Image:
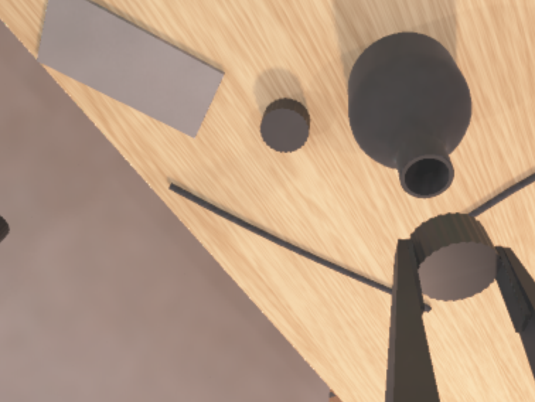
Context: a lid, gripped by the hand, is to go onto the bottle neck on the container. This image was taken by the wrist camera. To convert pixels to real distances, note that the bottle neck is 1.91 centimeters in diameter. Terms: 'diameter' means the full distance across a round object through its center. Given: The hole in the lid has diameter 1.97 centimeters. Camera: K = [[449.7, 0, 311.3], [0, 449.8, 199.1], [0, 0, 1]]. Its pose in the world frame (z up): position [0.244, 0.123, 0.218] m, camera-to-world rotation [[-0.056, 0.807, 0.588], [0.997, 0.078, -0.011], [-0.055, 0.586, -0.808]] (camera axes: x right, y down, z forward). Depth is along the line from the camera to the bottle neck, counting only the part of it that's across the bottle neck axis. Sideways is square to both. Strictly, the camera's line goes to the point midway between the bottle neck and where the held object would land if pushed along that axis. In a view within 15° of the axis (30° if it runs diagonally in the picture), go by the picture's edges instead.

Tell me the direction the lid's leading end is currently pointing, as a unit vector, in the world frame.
[-0.01, -0.10, -0.99]

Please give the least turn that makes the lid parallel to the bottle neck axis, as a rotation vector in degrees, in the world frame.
[6, -1, 0]

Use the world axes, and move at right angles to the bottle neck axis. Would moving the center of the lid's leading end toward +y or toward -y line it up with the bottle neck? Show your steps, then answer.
Move to the right ≈ -0.1 mm, along [-0.41, 0.91, 0.00]
Move away from the viewer ≈ -9.4 mm, along [0.91, 0.41, 0.00]
y: -0.1 × 0.91 + -9.4 × 0.41 = -3.9 mm
Answer: -y

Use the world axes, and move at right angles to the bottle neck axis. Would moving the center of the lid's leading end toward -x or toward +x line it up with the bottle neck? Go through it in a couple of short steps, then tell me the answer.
Move to the right ≈ -0.1 mm, along [-0.41, 0.91, 0.00]
Move away from the viewer ≈ -9.4 mm, along [0.91, 0.41, 0.00]
x: -0.1 × -0.41 + -9.4 × 0.91 = -8.5 mm
Answer: -x

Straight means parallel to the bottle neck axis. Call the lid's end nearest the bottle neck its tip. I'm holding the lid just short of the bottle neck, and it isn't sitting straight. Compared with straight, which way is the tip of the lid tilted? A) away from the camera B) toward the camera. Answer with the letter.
B

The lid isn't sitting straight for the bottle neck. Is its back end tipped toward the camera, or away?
Away

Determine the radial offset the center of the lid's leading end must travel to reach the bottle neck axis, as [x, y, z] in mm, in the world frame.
[-8.5, -4.0, 0.0]

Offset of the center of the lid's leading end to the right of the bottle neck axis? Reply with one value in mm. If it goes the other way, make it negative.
0.1

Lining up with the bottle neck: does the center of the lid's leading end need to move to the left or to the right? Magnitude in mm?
Left, 0.1 mm

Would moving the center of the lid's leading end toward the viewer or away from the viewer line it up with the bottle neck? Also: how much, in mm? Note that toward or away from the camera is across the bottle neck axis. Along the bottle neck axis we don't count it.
Toward, 9.4 mm

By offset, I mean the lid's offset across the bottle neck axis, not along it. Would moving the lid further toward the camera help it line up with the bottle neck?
Yes

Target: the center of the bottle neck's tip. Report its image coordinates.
[426, 177]

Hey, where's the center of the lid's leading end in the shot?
[445, 243]

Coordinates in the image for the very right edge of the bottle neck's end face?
[454, 169]

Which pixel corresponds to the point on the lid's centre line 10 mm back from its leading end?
[455, 265]

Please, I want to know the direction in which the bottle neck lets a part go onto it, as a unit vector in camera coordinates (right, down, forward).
[0.05, -0.59, 0.81]

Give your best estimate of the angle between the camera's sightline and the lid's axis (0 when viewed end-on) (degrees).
46°

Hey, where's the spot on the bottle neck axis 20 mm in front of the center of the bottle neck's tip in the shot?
[436, 211]

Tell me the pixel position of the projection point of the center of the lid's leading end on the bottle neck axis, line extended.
[439, 221]

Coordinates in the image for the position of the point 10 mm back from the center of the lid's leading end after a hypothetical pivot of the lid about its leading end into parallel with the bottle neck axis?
[451, 265]

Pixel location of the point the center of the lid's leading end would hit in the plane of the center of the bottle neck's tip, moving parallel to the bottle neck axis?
[432, 197]
